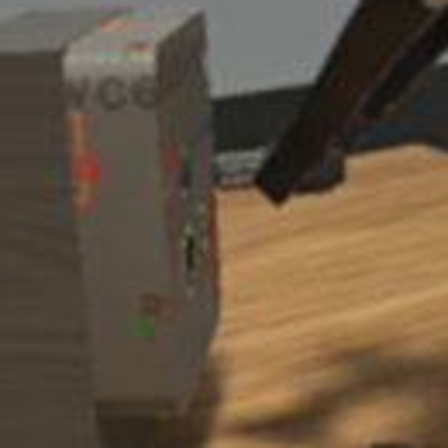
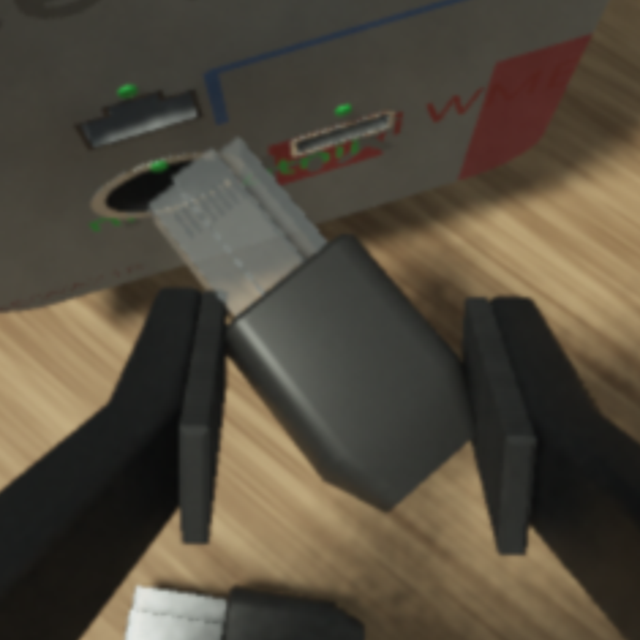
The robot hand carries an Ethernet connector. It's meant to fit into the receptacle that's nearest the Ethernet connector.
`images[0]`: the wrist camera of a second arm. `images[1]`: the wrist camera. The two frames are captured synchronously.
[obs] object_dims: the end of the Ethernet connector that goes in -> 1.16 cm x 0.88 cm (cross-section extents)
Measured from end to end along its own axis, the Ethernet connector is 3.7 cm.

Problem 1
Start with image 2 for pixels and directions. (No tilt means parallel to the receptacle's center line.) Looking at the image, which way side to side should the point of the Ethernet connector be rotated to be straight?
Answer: Right
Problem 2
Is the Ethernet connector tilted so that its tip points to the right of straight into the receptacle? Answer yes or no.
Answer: no
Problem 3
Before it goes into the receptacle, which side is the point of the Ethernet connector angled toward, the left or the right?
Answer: It's angled toward the left.
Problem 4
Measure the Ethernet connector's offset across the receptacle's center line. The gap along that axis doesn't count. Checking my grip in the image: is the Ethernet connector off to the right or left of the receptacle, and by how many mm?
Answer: Right, 4 mm
